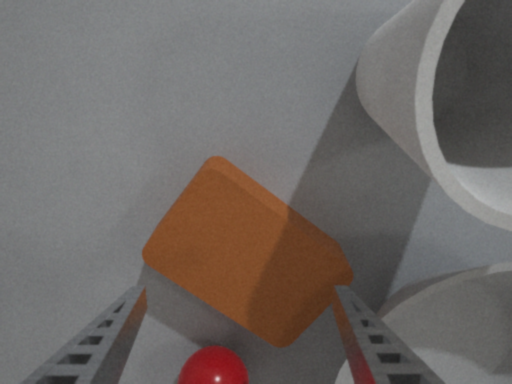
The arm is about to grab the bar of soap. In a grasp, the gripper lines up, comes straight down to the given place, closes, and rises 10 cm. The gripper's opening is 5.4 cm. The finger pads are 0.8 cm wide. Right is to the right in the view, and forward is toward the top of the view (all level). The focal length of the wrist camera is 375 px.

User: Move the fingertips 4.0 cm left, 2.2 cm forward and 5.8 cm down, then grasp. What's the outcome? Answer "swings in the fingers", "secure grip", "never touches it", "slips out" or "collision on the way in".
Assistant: collision on the way in

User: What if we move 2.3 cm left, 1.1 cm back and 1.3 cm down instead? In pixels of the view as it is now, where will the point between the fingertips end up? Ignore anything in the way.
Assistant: [171, 303]

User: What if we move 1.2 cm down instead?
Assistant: [239, 275]

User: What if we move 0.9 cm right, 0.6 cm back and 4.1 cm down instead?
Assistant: [267, 250]

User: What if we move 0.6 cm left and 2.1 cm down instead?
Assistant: [223, 261]

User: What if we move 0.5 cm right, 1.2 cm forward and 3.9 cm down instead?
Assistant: [255, 210]
